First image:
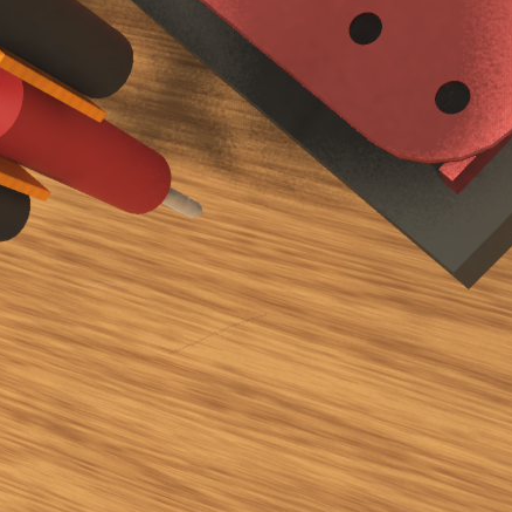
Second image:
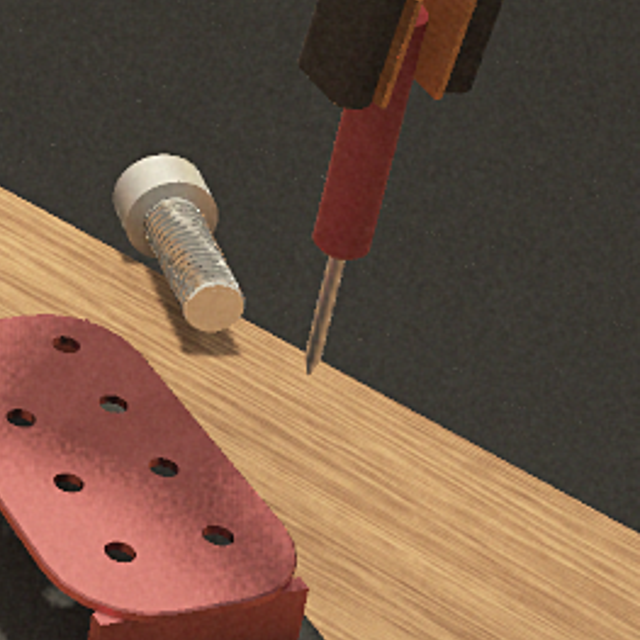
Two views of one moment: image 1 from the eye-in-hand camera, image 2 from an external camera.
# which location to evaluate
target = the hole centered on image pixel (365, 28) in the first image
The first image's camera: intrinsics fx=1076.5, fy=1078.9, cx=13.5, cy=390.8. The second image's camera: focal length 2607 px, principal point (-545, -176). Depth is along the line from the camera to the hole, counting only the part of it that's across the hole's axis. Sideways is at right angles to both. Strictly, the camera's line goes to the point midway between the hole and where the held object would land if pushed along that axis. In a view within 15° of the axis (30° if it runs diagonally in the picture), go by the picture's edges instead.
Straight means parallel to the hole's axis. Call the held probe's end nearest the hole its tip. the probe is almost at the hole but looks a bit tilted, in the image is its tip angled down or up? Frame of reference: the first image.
its tip is angled down.
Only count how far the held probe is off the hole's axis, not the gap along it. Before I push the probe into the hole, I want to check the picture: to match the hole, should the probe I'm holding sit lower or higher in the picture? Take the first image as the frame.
higher
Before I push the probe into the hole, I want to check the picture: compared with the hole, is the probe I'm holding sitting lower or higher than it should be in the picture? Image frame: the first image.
lower
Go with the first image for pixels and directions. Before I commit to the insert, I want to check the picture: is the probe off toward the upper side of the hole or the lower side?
It's off toward the lower side in the picture.
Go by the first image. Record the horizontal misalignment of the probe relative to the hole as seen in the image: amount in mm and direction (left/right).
28.3 mm left
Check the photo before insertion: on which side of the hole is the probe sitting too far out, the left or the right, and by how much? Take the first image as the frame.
The left, 28.3 mm
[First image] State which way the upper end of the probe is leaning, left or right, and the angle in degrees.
Left, 2 degrees
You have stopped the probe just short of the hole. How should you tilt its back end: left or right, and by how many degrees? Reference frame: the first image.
Right, 2°
